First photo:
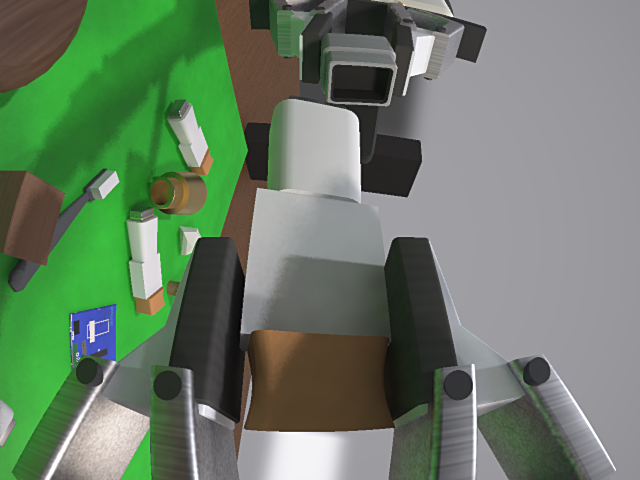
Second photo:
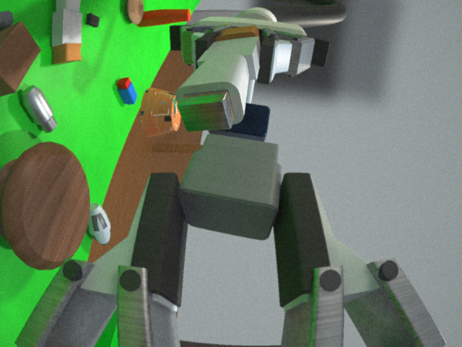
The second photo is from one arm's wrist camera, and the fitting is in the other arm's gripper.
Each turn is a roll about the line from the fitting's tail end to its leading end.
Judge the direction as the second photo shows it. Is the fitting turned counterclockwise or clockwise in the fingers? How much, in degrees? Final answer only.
counterclockwise, 13 degrees
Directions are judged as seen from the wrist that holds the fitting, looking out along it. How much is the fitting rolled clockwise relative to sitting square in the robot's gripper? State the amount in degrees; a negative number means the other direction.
13
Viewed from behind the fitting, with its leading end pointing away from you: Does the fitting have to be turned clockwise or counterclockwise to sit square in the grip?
counterclockwise
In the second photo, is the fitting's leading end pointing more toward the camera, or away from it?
toward
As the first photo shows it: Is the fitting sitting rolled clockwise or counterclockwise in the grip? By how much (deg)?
clockwise, 13 degrees
